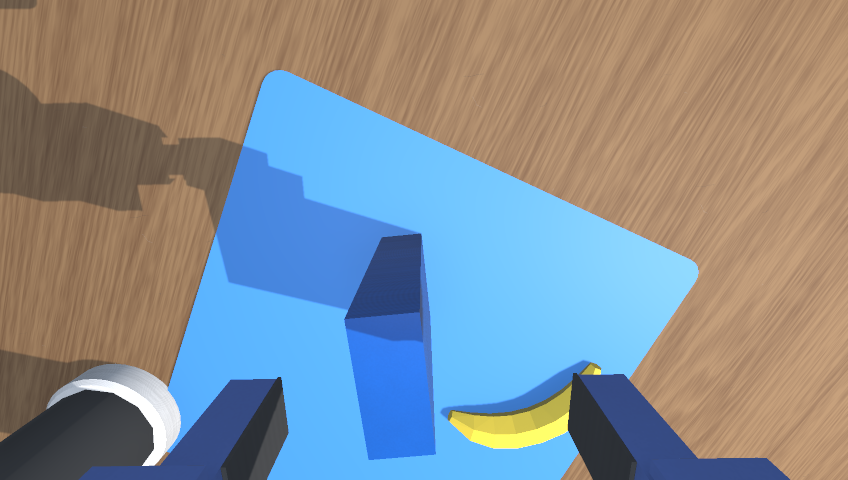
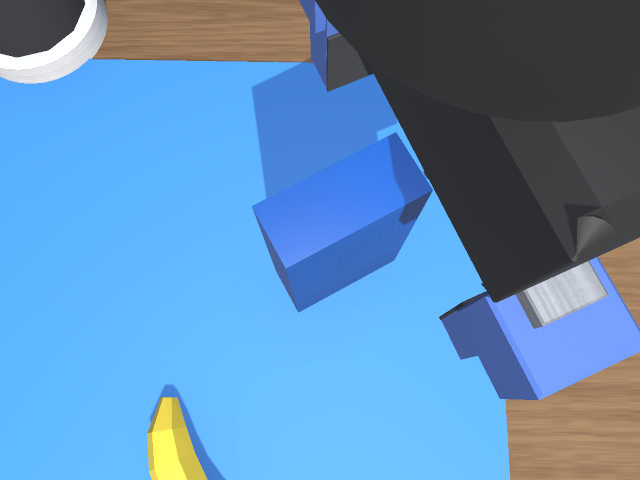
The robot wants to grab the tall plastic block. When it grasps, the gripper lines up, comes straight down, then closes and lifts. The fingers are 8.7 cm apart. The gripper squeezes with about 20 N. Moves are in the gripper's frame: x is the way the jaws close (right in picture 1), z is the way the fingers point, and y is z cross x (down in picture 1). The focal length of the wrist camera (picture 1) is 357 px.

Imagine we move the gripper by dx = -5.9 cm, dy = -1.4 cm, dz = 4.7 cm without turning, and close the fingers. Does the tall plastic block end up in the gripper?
No

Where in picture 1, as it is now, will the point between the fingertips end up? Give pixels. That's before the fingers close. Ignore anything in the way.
(286, 299)
